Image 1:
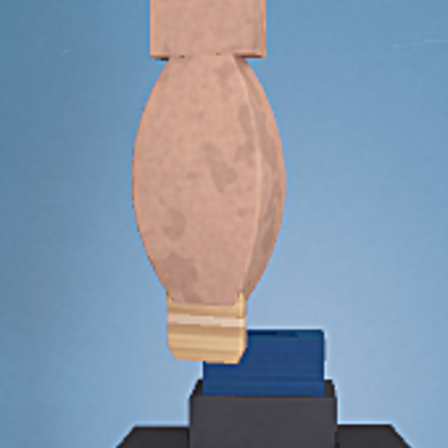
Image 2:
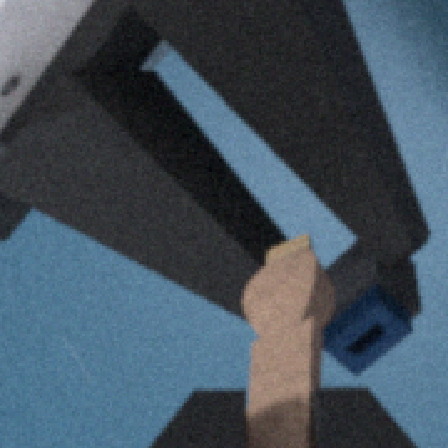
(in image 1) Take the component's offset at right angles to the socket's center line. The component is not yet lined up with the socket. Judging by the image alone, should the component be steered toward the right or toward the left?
Toward the right
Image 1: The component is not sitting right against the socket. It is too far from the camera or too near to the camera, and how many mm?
Too near to the camera, by 23 mm.
